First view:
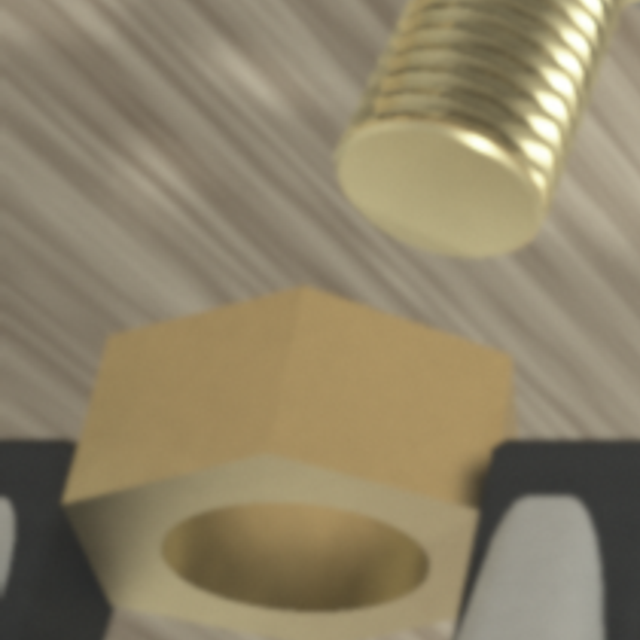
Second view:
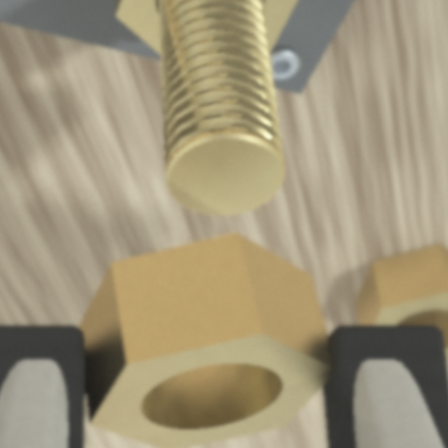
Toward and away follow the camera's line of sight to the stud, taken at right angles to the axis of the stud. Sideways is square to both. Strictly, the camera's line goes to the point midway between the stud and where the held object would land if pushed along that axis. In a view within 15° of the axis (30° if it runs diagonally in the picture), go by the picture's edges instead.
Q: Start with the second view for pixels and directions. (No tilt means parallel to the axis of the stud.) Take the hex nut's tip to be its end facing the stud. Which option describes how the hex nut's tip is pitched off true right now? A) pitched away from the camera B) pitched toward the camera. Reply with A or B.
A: B
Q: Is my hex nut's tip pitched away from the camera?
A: No.
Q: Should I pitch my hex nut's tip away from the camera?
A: Yes.
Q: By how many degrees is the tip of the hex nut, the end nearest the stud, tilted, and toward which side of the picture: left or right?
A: 7° to the left
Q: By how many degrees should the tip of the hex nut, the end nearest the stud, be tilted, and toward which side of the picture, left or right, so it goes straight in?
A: 7° to the right
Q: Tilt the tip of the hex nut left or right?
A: Right
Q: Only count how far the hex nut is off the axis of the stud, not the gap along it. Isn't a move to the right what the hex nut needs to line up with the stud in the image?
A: Yes
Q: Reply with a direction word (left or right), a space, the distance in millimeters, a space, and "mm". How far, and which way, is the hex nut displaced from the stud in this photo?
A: left 3.9 mm
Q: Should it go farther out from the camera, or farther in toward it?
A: Farther in toward the camera, 2.9 mm.
